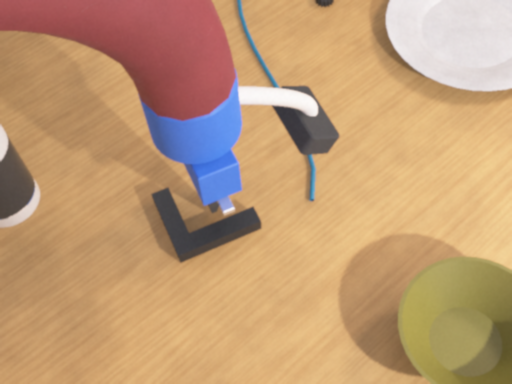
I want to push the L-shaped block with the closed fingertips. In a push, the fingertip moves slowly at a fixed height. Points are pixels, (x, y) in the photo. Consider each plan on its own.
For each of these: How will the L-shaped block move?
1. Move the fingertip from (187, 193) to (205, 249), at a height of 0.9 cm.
It slides along with almost no turn.
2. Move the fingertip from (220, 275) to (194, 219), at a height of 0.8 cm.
It slides along with almost no turn.
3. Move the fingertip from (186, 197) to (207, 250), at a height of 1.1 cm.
It slides along with almost no turn.
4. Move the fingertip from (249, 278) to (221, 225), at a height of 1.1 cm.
It slides, and turns counterclockwise by about 15° (seen from above).
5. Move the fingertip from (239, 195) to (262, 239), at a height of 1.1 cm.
It slides, and turns clockwise by about 30° (seen from above).
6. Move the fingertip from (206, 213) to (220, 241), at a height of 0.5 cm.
It slides, and turns clockwise by about 15° (seen from above).
